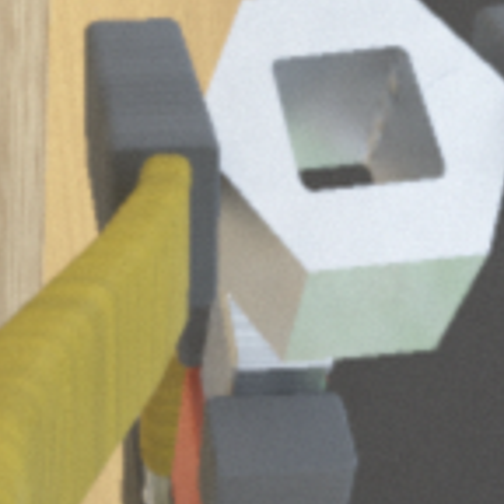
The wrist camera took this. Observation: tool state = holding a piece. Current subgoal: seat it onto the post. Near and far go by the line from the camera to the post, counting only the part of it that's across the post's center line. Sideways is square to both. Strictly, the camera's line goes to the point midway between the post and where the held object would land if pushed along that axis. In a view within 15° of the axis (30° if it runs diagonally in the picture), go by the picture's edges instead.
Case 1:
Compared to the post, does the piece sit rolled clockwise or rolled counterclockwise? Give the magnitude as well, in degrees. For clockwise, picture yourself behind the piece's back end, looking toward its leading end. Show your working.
Across its leading end, its midline runs from (193, 240) to (457, 213)
Matched to the post, that would run from (192, 235) to (459, 217)
So it's rolled about 2° counterclockwise
Final answer: 2° counterclockwise
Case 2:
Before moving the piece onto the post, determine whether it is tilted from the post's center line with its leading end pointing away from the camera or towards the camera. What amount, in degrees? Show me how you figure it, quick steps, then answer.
If it were straight, the piece would be seen about 29° from end-on
It's seen about 21° from end-on
Its back end leans 29 - 21 = 8° towards the camera, so its leading end points away from the camera
Final answer: 8° away
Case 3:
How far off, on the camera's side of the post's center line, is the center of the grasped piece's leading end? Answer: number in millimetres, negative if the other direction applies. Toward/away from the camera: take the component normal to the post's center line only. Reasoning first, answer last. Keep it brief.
Leading end at (324, 226), post at (273, 313)
Gap along the axis ≈ 33.1 mm
Pushed straight on, it lands at (291, 356)
Its miss has a component of 33.5 px towards the camera
Scale that way ≈ 7.61 px/mm
Offset = 33.5 / 7.61 = 4.4 mm
Final answer: +4.4
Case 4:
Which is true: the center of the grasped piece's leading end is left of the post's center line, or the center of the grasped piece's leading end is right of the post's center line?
right
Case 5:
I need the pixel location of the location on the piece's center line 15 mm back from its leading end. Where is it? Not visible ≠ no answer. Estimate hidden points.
(340, 172)
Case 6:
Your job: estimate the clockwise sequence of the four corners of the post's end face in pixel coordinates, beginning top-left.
(224, 274), (306, 270), (325, 354), (239, 358)
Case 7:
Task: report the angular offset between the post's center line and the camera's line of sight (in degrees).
25
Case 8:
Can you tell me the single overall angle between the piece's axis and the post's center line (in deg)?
8
